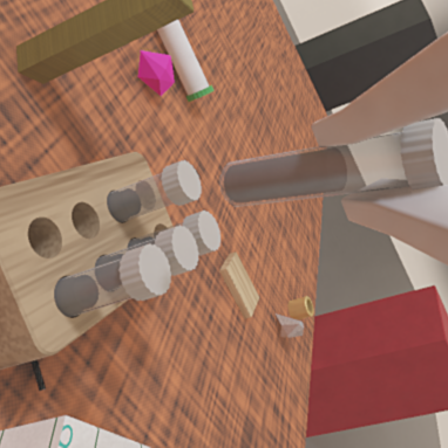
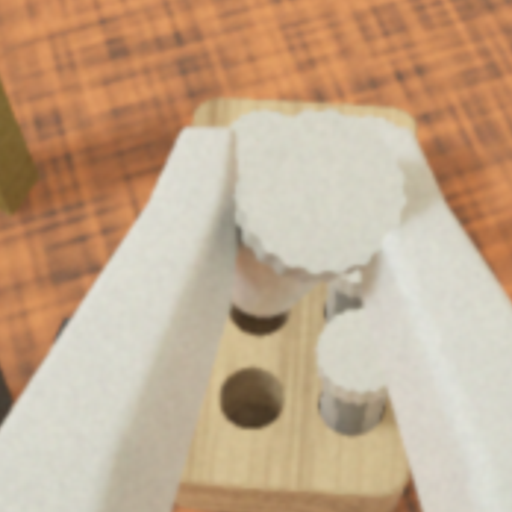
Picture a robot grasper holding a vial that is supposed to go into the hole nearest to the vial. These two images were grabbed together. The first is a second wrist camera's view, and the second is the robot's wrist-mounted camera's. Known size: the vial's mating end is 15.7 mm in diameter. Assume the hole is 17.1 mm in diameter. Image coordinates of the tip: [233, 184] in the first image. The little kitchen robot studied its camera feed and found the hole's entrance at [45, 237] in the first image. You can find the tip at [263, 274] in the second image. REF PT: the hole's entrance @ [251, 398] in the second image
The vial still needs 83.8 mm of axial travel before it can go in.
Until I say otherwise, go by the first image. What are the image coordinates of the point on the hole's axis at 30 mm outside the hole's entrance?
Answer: [106, 215]

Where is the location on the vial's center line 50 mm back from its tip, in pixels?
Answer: [365, 165]

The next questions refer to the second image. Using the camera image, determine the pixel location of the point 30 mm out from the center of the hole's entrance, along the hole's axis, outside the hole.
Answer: [247, 359]

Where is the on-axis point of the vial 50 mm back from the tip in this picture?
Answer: [298, 225]

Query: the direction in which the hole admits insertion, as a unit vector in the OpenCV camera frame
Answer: [-0.01, 0.49, 0.87]

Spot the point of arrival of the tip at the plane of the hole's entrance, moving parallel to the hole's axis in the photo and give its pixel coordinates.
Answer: [271, 407]

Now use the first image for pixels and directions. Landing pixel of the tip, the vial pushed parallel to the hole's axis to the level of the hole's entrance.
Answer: [47, 251]

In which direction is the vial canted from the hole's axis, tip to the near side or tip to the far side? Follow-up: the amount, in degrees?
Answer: Far side, 15°

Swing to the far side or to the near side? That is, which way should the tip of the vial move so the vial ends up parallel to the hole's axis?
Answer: Near side

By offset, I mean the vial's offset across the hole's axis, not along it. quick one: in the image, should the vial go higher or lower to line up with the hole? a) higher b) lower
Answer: a

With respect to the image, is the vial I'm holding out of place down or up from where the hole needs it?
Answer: down

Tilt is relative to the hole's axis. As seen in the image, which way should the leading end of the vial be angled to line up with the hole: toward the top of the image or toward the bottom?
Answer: bottom

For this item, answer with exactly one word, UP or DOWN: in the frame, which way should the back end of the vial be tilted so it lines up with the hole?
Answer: UP

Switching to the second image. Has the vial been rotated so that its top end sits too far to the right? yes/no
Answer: yes

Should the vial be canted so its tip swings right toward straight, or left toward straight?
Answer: Right

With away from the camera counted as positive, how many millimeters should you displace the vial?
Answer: 2.9 mm
